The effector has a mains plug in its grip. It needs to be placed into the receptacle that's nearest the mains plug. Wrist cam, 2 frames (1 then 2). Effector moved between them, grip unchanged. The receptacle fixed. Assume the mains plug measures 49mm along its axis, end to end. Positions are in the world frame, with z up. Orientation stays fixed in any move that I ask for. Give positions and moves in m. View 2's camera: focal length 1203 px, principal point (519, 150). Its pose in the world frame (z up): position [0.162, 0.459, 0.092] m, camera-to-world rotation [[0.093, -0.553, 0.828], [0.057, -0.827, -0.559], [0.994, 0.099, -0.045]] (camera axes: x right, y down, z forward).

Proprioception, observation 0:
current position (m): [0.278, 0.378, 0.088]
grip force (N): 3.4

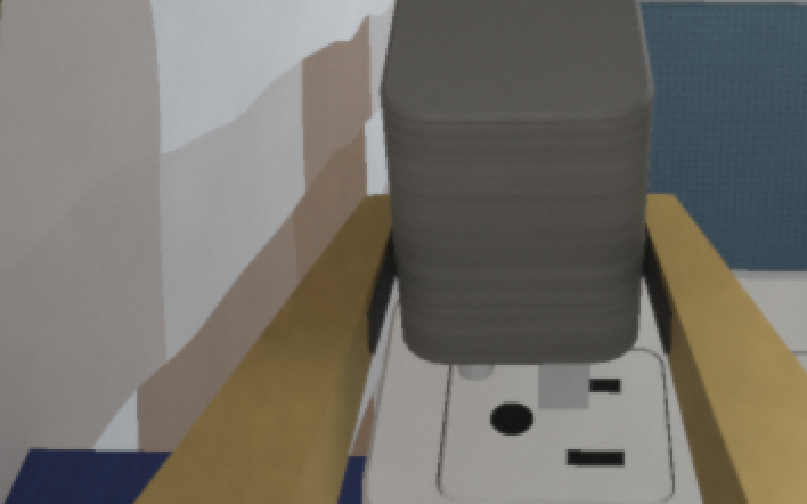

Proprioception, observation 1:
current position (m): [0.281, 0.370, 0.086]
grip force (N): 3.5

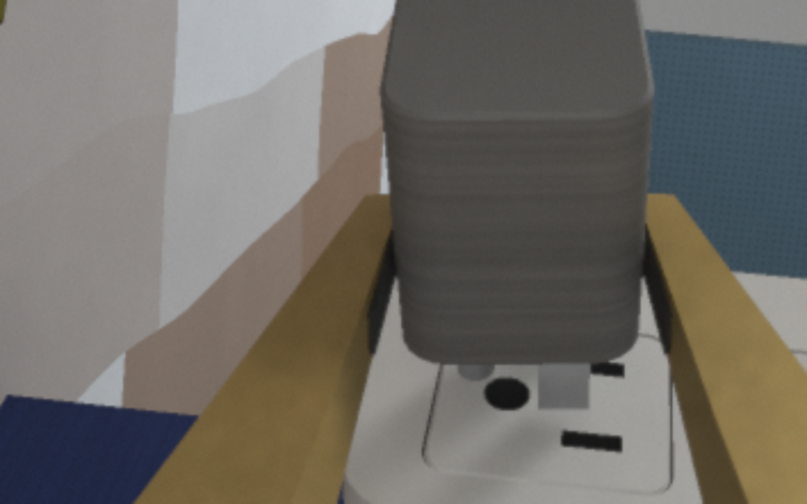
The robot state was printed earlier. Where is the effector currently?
[0.281, 0.370, 0.086]
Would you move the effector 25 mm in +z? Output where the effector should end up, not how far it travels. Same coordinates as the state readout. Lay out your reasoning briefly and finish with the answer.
Now at [0.281, 0.370, 0.086]
Move by [0.000, 0.000, 0.025]
x: 0.281 + 0.000 = 0.281
y: 0.370 + 0.000 = 0.370
z: 0.086 + 0.025 = 0.111
Final answer: [0.281, 0.370, 0.111]
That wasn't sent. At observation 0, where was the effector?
[0.278, 0.378, 0.088]
